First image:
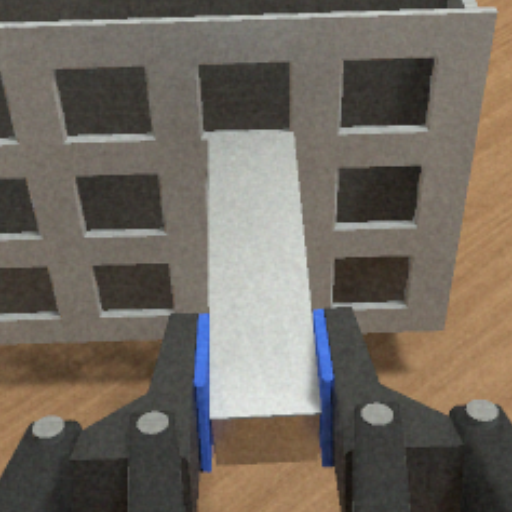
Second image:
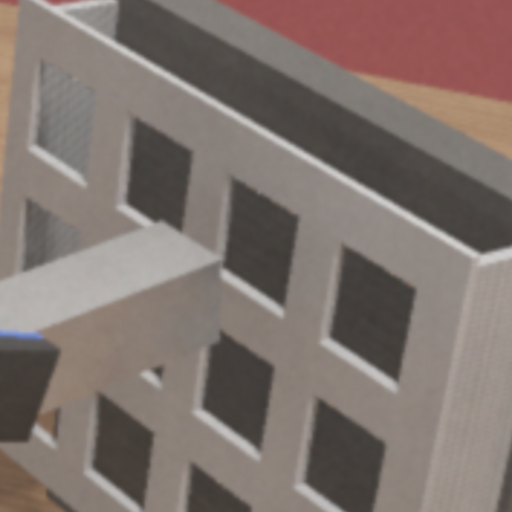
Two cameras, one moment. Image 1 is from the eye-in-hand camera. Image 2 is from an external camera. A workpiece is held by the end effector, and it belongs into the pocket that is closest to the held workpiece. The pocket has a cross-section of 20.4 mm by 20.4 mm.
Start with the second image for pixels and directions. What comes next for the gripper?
Tilt the workpiece's tail end 6.5 deg up in the image and 3.0 deg toward the camera, pivoting on its leading end. Shift the workpiece 4 mm up in the image and 1 mm toward the camera. Then slide it straight in.
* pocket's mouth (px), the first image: x=245, y=101
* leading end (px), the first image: x=251, y=161
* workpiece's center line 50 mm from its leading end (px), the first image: x=263, y=373
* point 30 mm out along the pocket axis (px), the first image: x=247, y=192
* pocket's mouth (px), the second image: x=254, y=244
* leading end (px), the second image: x=191, y=280
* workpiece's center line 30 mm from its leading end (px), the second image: x=64, y=330
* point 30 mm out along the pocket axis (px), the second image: x=131, y=273
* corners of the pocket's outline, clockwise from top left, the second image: x=228, y=176, x=296, y=218, x=281, y=313, x=215, y=269
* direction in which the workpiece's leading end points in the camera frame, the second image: [0.82, -0.32, 0.47]
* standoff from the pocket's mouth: 16 mm
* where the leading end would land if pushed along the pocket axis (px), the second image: x=255, y=265
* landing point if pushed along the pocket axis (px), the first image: x=250, y=114
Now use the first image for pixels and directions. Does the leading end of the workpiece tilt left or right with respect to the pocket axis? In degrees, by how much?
left, 1.1 deg
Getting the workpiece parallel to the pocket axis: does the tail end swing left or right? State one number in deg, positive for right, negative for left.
-1.1
